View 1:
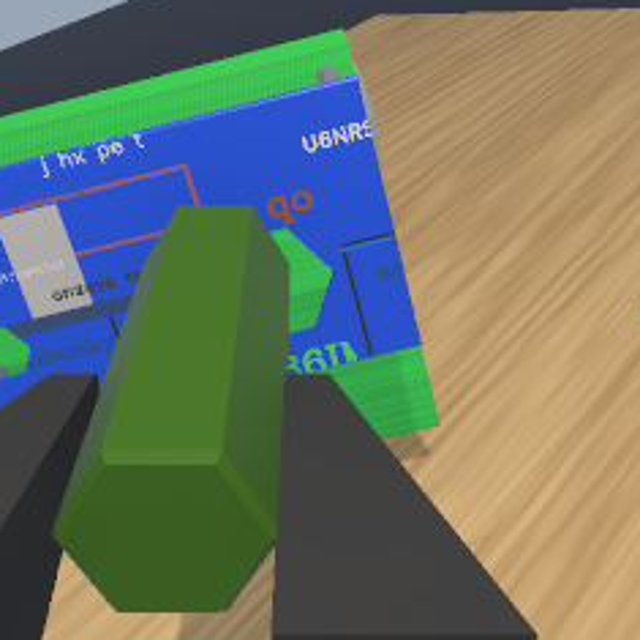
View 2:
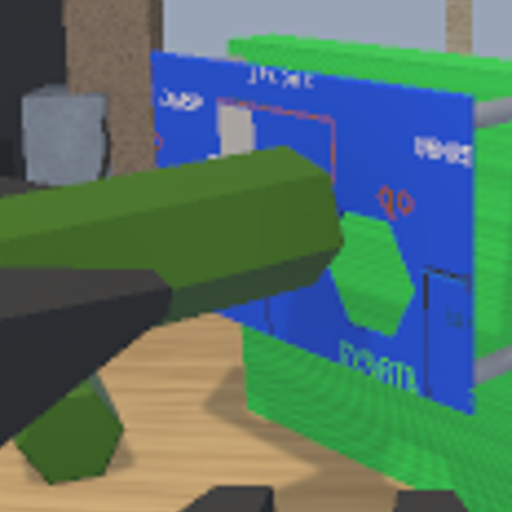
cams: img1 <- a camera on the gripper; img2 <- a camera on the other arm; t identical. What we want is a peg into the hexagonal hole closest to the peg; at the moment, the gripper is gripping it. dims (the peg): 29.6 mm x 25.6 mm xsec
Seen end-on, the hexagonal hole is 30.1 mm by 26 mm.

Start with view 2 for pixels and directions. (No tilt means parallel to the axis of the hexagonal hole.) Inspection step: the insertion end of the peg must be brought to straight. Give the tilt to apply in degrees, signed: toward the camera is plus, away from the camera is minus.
-2.6°

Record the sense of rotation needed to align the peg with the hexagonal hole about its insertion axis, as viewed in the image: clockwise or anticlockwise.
anticlockwise

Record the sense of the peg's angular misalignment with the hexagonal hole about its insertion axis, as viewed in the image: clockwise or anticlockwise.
clockwise

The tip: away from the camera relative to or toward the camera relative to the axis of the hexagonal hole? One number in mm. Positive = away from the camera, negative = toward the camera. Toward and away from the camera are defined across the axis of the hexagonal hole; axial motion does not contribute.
1.2

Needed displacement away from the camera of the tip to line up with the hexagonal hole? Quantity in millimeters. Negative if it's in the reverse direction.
-1.2

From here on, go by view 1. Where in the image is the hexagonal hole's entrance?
[267, 288]

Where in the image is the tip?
[217, 261]

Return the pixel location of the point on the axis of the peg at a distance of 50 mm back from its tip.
[187, 421]

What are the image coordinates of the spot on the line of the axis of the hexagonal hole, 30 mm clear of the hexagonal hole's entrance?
[269, 368]

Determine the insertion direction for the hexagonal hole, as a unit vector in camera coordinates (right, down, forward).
[-0.05, -0.32, 0.95]

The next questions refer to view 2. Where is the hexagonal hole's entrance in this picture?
[365, 275]

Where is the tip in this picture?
[304, 214]

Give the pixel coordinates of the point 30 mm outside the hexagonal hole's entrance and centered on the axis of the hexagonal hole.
[253, 309]

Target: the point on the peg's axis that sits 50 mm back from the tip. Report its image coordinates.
[89, 263]

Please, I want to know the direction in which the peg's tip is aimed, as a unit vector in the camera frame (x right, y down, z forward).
[0.71, -0.16, 0.69]

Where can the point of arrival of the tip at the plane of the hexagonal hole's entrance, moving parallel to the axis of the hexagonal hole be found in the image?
[342, 204]

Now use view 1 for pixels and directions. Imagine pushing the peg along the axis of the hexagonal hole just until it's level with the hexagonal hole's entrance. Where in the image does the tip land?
[219, 239]

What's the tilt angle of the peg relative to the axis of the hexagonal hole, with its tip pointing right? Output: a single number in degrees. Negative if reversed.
2.6

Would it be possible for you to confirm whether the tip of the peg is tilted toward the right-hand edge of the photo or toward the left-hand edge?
It is tilted toward the right-hand edge.
